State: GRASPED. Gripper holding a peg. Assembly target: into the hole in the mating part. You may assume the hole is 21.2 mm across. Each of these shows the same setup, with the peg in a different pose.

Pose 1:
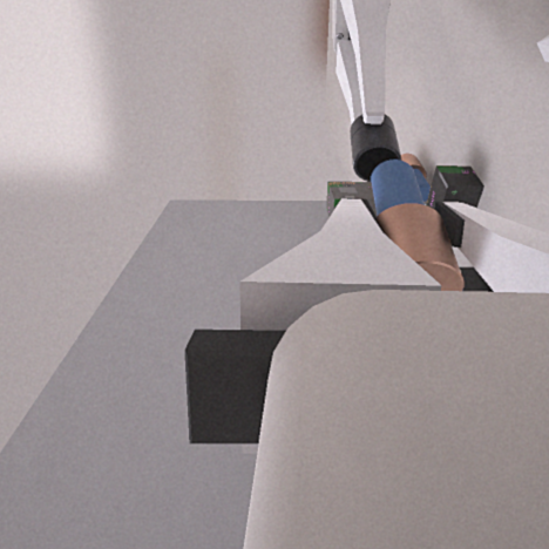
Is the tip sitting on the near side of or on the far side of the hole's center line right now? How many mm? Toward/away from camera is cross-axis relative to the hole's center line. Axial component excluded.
17.6 mm to the near side
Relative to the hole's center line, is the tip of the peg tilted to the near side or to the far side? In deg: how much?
4° to the far side

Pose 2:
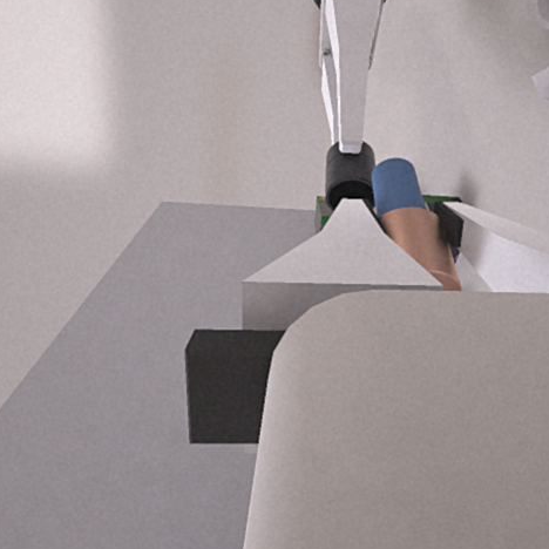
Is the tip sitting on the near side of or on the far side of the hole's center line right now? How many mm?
16.2 mm to the near side
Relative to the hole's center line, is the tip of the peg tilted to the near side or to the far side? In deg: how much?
1° to the near side

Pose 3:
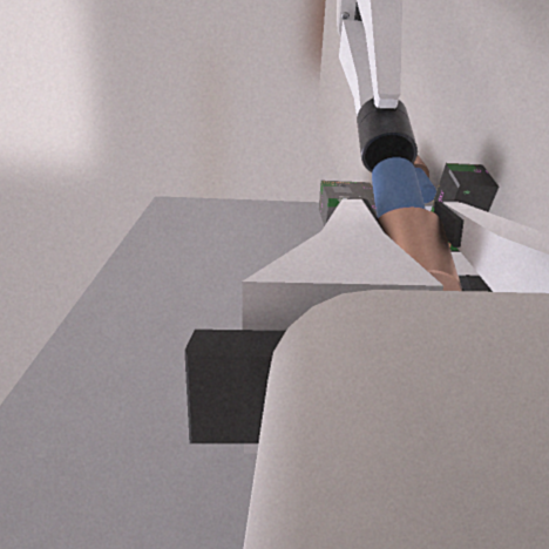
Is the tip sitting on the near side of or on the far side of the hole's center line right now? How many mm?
0.0 mm
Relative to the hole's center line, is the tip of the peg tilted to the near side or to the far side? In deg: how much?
0°

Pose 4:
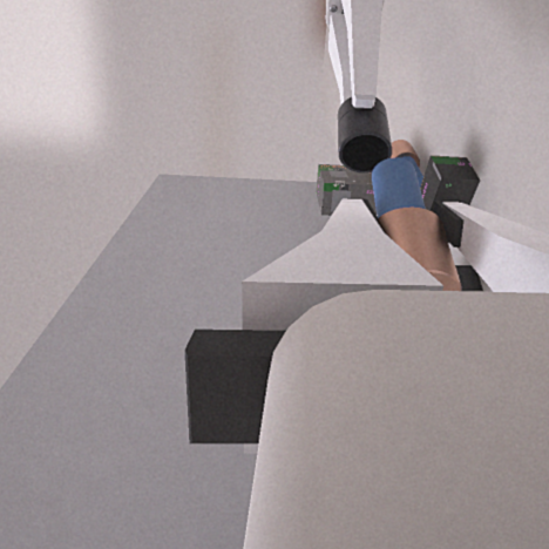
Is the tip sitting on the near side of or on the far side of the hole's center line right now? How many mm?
3.4 mm to the near side
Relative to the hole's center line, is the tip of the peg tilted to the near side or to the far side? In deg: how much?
3° to the far side

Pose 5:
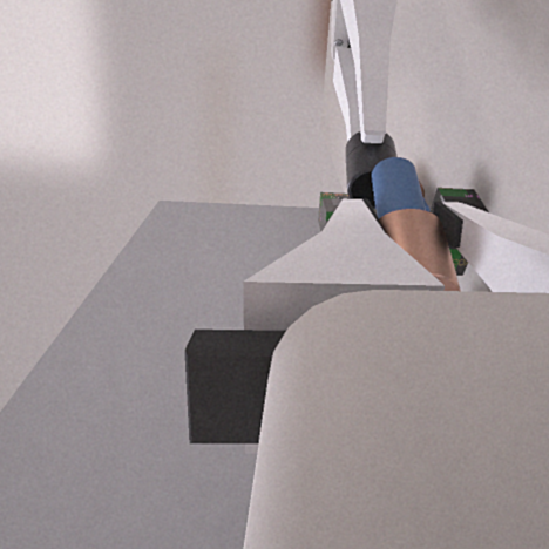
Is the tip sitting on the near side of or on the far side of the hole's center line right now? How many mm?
11.8 mm to the near side
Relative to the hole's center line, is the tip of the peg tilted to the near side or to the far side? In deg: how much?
2° to the near side

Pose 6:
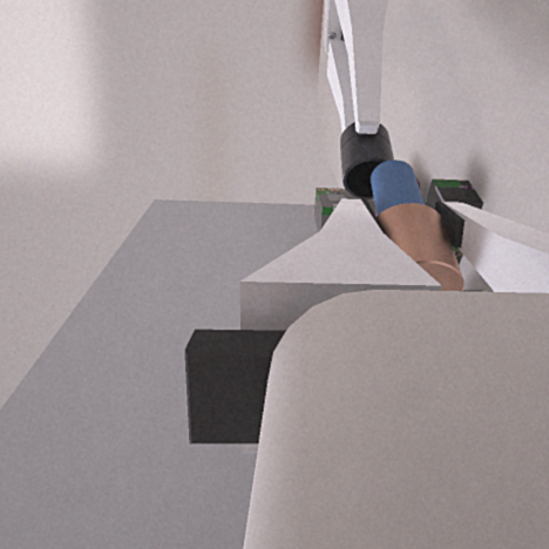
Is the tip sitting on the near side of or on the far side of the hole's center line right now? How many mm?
7.1 mm to the near side
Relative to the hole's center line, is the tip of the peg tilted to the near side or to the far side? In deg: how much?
4° to the far side
